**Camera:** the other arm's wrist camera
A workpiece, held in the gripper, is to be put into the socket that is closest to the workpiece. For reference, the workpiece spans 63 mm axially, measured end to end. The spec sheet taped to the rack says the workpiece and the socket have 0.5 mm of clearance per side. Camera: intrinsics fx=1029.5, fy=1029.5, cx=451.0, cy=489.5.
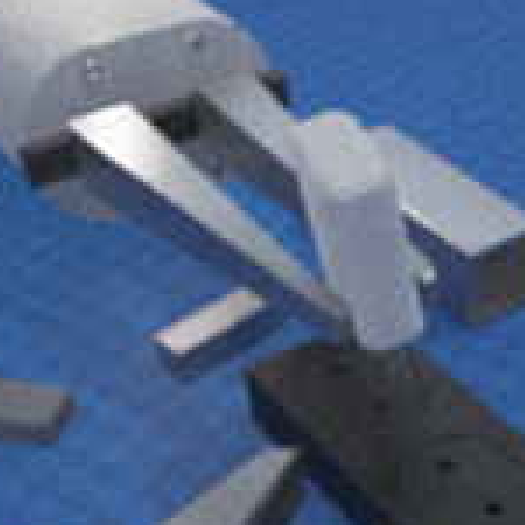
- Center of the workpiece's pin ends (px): (387,356)
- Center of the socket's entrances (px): (358,386)
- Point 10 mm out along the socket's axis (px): (356,357)
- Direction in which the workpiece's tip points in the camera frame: [0.13, 0.63, 0.77]
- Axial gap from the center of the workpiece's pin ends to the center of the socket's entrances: 10.9 mm
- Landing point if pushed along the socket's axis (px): (388,388)
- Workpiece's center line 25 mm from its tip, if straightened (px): (383,276)
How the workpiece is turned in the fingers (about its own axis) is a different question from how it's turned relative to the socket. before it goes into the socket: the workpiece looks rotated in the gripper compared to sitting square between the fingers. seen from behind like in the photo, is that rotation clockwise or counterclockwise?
clockwise
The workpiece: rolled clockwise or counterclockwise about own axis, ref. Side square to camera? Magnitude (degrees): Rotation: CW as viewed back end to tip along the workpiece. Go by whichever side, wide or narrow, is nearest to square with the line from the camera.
13° counterclockwise
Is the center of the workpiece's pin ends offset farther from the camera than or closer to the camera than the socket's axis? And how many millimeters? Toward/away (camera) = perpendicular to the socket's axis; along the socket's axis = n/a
1.4 mm closer
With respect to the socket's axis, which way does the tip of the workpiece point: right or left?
Right
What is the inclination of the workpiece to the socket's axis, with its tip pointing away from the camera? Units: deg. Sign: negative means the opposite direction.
5
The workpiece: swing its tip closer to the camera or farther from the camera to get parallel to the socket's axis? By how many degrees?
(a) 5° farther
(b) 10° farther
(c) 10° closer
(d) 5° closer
d
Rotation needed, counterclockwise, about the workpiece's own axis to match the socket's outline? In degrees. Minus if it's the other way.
14
